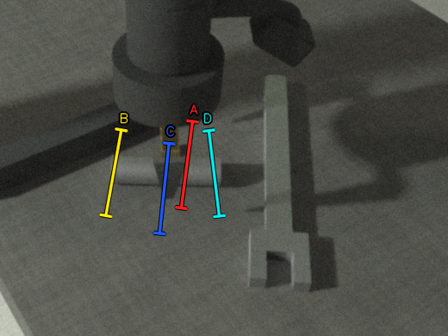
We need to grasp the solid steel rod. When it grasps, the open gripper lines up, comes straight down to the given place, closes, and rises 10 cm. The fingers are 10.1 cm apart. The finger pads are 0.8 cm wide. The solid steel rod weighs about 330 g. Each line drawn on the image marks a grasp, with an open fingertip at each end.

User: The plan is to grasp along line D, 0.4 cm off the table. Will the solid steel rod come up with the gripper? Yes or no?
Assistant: Yes
